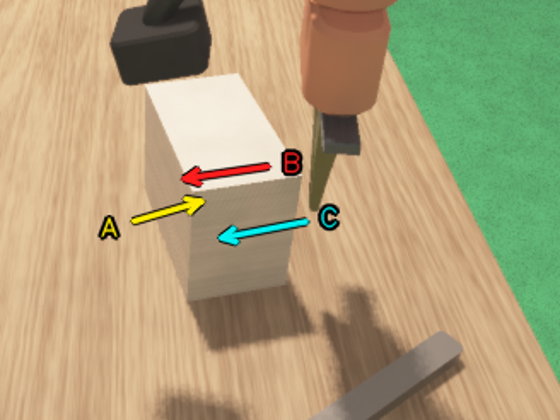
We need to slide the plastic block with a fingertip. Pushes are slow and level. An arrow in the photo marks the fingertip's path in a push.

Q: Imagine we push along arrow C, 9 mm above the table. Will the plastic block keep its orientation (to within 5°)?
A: No
